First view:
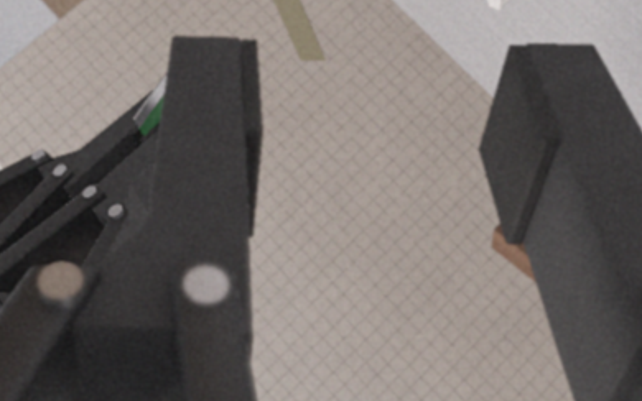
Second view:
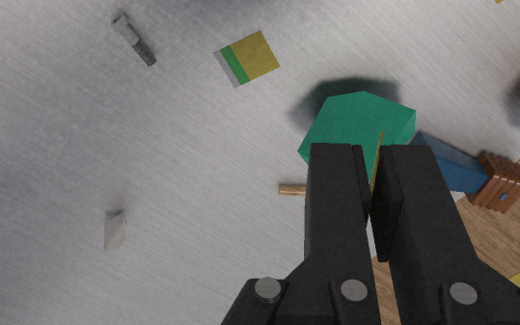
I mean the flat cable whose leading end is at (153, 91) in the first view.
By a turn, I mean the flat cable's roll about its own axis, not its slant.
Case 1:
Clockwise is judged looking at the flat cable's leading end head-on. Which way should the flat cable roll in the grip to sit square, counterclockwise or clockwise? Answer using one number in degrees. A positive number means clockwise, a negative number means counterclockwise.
15
